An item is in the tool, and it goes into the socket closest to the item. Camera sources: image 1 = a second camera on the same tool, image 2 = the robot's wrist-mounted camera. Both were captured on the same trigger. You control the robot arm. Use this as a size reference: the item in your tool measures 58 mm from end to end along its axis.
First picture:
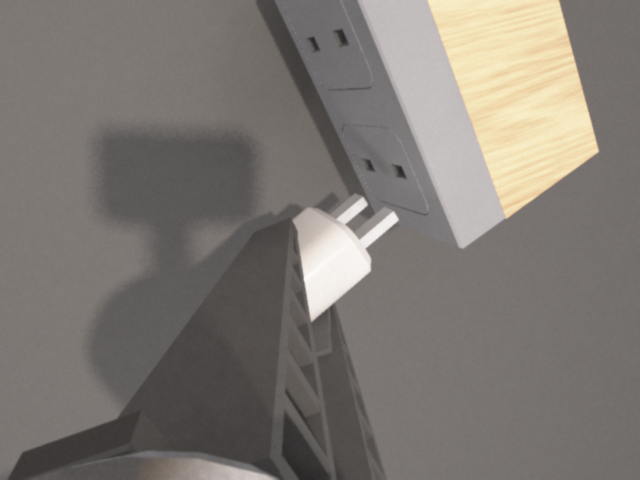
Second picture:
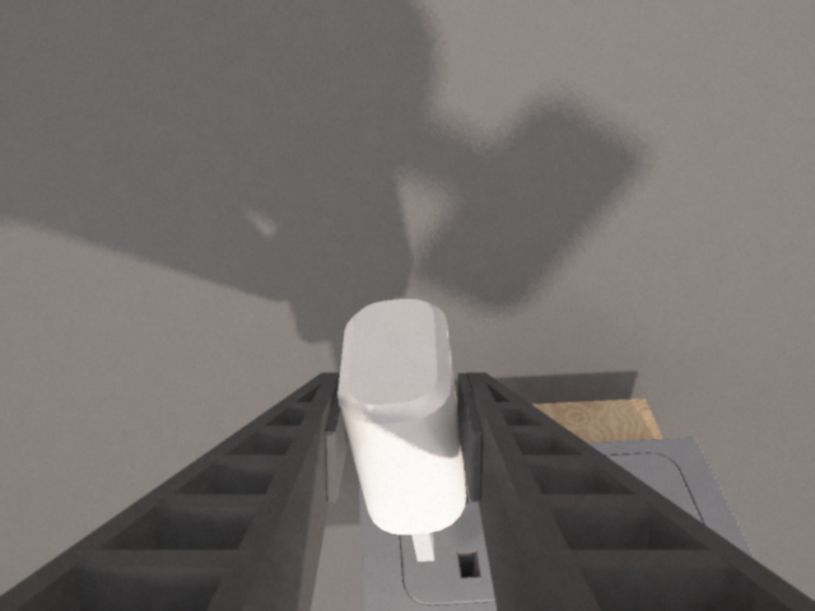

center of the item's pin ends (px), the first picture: (376, 205)
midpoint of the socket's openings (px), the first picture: (382, 168)
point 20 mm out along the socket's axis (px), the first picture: (338, 197)
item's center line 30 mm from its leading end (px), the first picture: (313, 257)
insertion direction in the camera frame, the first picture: [0.81, -0.54, 0.22]
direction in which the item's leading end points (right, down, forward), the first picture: [0.76, -0.64, 0.13]
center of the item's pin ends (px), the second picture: (424, 513)
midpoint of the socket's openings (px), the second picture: (463, 526)
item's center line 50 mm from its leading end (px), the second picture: (398, 373)
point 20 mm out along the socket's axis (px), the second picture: (467, 480)
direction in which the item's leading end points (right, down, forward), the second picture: [0.13, 0.78, 0.61]
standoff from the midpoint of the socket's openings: 8 mm
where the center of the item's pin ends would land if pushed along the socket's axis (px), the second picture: (424, 531)
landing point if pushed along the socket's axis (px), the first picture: (394, 193)
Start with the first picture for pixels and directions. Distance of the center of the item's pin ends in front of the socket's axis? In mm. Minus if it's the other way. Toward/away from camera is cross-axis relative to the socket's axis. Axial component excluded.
-3
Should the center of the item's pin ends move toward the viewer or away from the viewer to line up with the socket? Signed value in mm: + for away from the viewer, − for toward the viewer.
-3
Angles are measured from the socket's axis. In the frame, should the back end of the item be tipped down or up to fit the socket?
up
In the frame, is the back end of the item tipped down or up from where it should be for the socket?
down
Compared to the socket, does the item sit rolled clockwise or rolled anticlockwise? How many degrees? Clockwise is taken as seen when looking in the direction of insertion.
clockwise, 4°
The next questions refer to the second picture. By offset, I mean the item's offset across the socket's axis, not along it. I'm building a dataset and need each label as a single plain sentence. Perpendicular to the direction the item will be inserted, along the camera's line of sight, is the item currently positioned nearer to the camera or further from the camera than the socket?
It is positioned nearer to the camera.
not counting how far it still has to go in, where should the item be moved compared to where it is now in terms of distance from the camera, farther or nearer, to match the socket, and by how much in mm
farther, 3 mm
